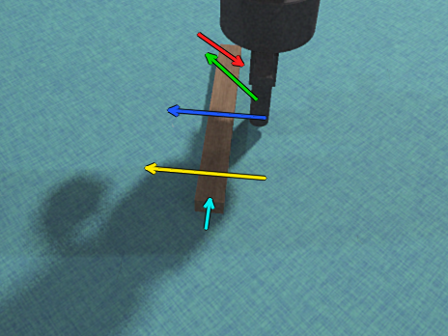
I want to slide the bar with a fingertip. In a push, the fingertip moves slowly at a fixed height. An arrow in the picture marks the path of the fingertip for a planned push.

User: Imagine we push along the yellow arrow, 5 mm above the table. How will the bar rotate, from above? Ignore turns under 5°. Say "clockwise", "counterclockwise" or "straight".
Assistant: clockwise
